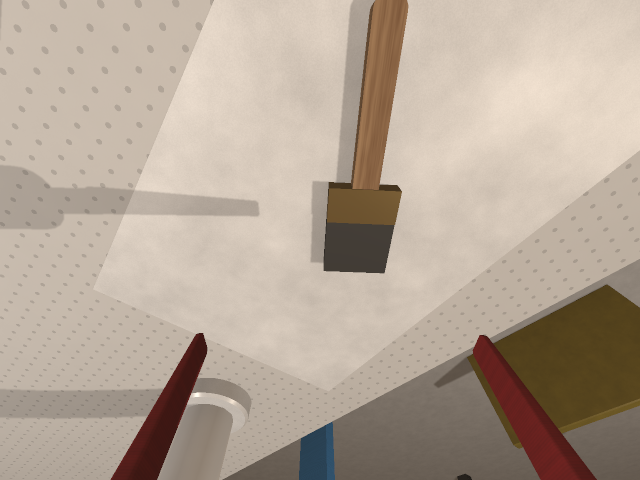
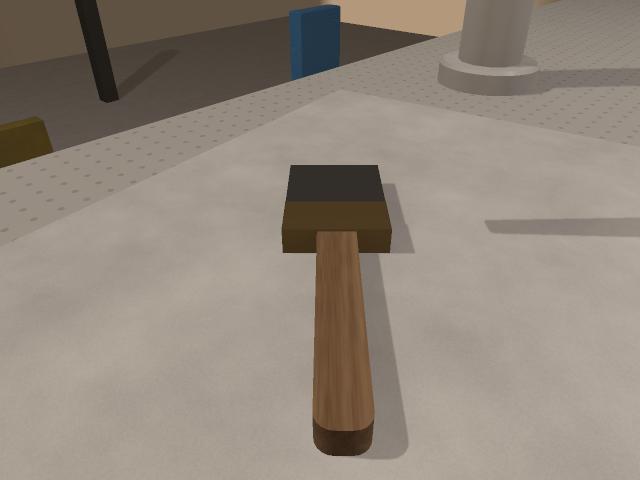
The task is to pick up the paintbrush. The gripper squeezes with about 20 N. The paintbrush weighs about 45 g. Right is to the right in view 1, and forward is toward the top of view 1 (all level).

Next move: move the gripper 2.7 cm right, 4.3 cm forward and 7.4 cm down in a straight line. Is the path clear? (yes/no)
yes
